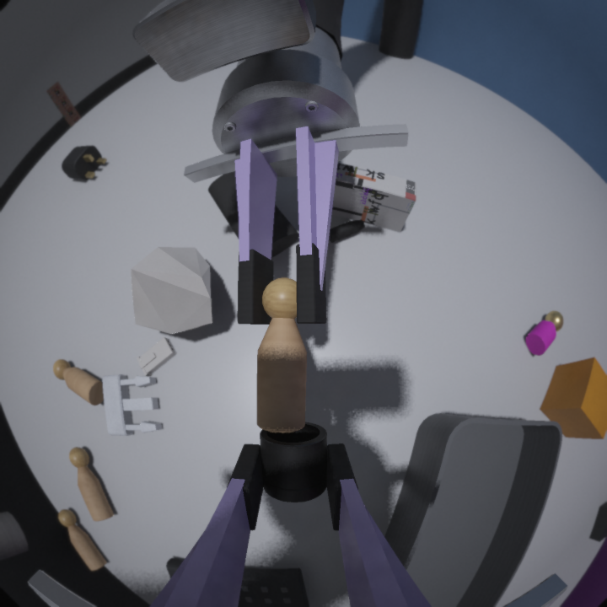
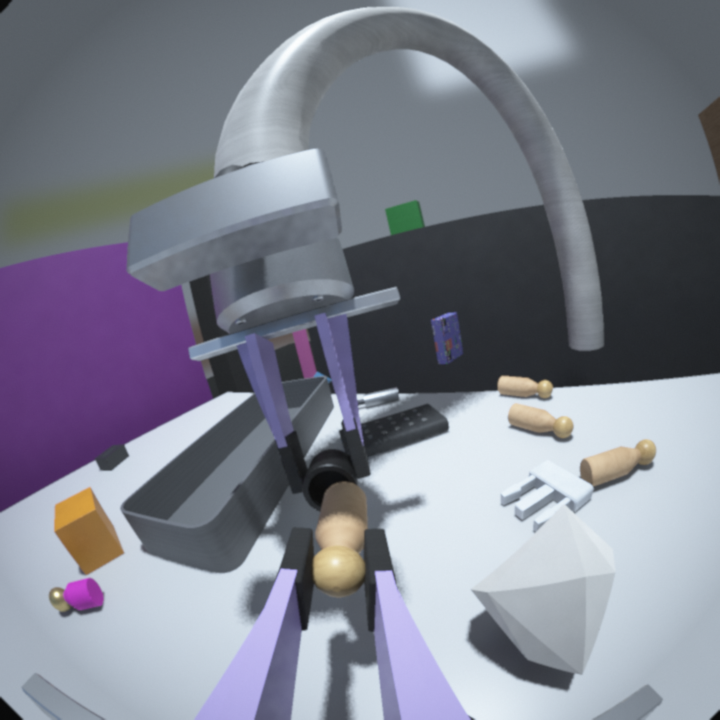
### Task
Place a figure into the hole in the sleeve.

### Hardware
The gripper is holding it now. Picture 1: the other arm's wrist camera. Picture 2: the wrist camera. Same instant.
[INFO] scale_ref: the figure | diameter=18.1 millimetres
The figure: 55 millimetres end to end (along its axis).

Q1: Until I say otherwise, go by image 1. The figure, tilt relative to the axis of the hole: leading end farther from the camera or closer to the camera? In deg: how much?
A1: 1° closer

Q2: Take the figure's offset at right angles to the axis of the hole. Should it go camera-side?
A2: Yes.

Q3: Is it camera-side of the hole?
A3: No.

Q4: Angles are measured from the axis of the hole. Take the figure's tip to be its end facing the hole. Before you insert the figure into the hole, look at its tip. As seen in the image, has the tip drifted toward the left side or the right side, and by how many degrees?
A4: The left side, 2 degrees

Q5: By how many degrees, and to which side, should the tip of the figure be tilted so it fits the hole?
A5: 2° to the right
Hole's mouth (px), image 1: [293, 432]
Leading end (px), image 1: [280, 424]
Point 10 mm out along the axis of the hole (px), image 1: [292, 405]
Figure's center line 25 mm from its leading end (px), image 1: [282, 360]
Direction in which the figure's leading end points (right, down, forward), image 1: [-0.03, 0.99, -0.13]
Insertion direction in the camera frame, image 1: [0.01, 0.99, -0.12]
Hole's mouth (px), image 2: [330, 490]
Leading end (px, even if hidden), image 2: [345, 500]
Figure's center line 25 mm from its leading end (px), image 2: [342, 531]
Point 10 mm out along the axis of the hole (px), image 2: [328, 500]
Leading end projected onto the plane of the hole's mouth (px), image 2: [345, 499]
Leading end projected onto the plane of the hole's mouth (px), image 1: [280, 426]
